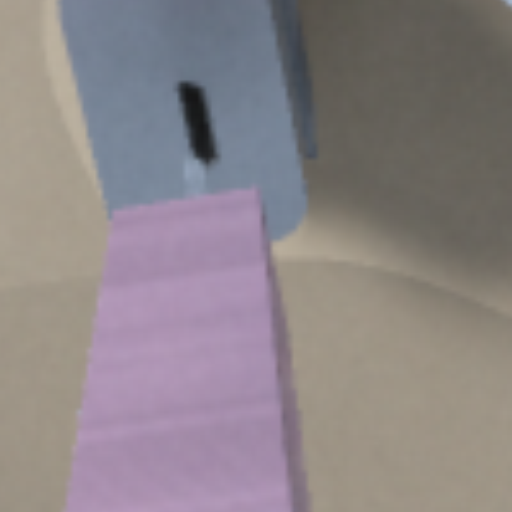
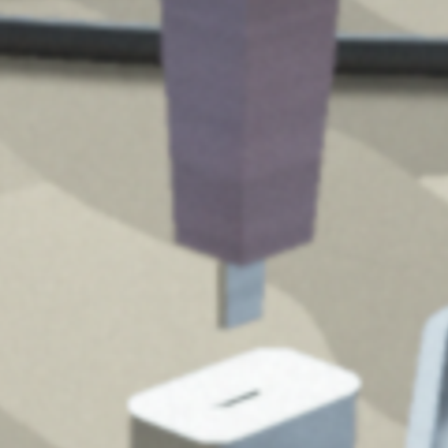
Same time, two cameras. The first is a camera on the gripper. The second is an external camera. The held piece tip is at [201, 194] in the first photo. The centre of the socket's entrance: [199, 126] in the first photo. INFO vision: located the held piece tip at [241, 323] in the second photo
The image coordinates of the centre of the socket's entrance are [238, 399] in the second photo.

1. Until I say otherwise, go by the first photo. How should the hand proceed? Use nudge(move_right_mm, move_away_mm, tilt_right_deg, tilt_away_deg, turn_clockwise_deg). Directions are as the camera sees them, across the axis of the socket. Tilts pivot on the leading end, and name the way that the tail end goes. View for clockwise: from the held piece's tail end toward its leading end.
nudge(-0.1, 0.0, 0, 0, 0)
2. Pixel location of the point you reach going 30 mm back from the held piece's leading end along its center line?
[201, 464]
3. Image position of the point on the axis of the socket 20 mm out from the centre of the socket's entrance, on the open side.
[200, 288]
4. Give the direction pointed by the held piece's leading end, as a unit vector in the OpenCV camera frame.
[0.00, -0.67, 0.74]
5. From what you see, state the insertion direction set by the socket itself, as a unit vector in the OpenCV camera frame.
[-0.01, -0.67, 0.74]
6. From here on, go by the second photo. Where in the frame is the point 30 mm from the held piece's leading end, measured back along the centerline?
[248, 52]
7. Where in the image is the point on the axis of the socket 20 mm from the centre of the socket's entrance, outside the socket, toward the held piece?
[243, 223]
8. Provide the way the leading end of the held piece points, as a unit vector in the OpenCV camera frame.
[-0.01, 0.94, 0.34]
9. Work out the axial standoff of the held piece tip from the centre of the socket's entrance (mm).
8.8 mm
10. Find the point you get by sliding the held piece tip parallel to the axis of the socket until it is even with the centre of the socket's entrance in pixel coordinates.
[239, 399]
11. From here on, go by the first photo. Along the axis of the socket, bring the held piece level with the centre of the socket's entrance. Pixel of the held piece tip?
[200, 126]
